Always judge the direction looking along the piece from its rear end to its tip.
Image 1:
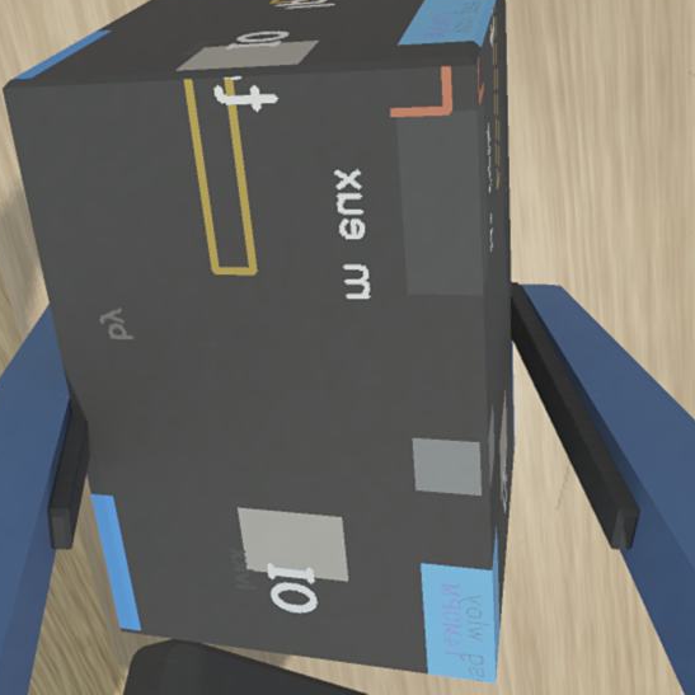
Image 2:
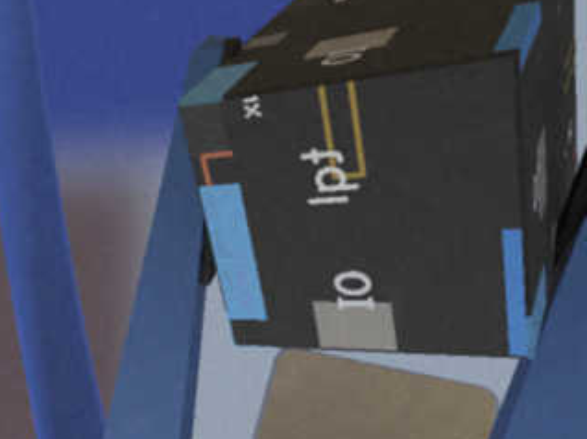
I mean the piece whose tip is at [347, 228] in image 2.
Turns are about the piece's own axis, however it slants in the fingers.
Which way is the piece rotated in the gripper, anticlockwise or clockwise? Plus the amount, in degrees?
Clockwise, 17°

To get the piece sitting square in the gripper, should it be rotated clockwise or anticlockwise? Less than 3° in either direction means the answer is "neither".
Anticlockwise

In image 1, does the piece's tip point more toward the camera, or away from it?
Away
